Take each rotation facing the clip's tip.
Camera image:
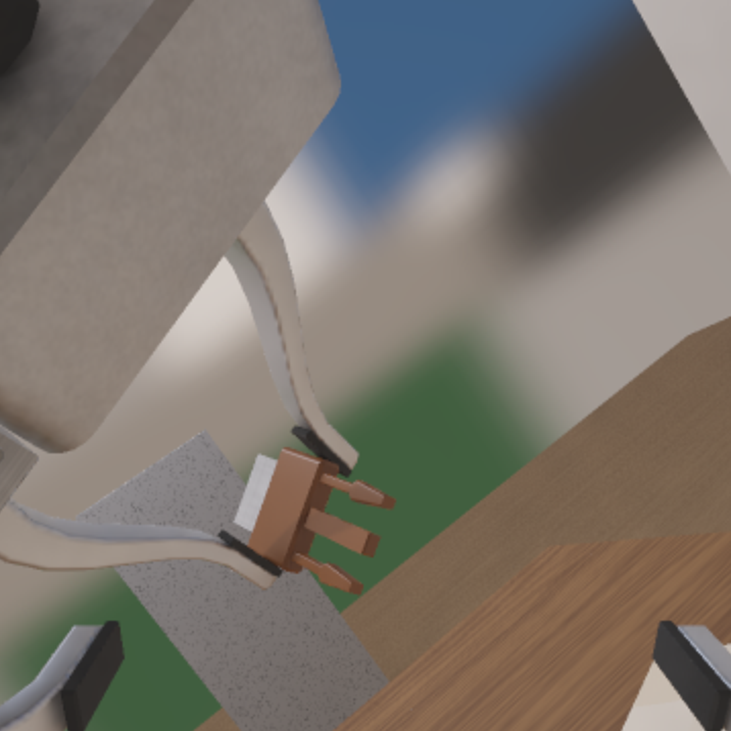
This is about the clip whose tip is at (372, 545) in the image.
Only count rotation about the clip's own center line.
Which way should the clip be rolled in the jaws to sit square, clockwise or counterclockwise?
Clockwise
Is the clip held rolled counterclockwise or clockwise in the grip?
Counterclockwise
